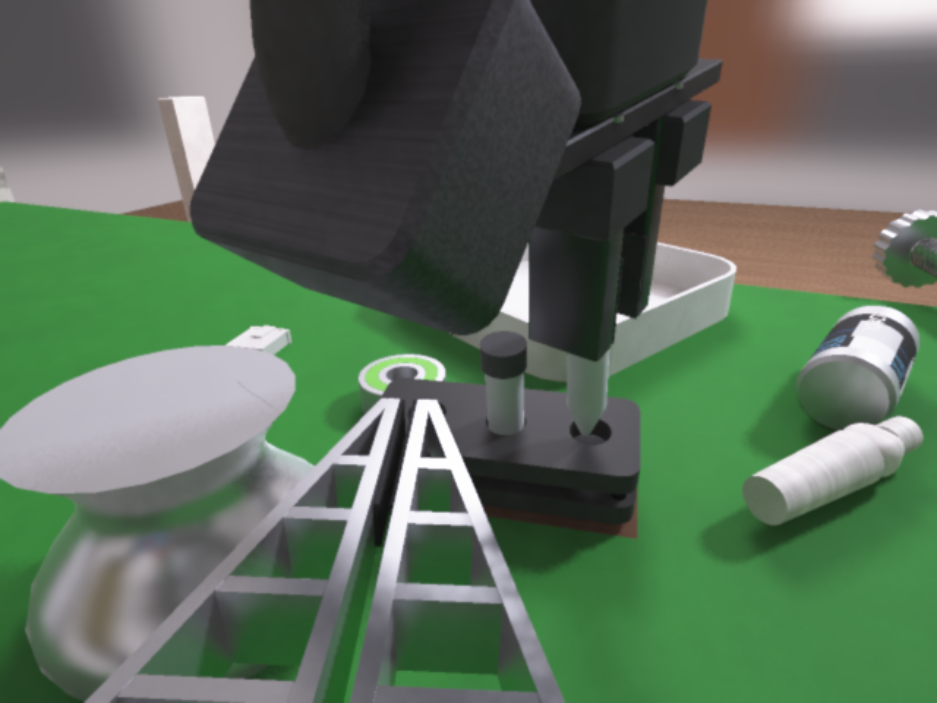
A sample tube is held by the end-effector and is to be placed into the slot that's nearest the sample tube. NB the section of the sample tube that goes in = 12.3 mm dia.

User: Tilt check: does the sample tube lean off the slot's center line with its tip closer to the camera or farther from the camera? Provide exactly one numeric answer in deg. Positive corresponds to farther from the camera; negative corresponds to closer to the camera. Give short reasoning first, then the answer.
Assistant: Tip at (585,432)
20 mm back along its center line: (587,379)
If it were straight, that would be at (588,383)
The difference has a component of 3.9 px farther from the camera
At about 1.93 px/mm, that's 3.9 / 1.93 = 2.0 mm
Its back end leans asin(2.0 / 20) = 6° that way, so its tip points closer to the camera
=> -6
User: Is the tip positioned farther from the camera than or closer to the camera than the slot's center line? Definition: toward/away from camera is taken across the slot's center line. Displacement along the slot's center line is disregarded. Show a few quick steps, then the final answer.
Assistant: Tip at (585,432), slot at (590,430)
Gap along the axis ≈ 1.8 mm
Pushed straight in, it lands at (585,436)
Its miss has a component of 6.6 px closer to the camera
Scale that way ≈ 2.03 px/mm
Offset = 6.6 / 2.03 = 3.3 mm
=> Closer
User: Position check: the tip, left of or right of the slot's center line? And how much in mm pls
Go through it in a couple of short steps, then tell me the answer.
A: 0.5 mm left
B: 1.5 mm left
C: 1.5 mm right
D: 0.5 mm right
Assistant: Tip at (585,432), slot at (590,430)
Gap along the axis ≈ 1.8 mm
Pushed straight in, it lands at (585,436)
Its miss has a component of 4.8 px left
Scale that way ≈ 3.11 px/mm
Offset = 4.8 / 3.11 = 1.5 mm
=> B
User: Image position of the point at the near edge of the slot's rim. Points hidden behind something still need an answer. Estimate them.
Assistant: (589,444)
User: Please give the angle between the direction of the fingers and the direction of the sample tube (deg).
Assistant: 8
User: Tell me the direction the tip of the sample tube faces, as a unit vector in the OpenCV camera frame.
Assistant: [0.07, 0.89, 0.46]
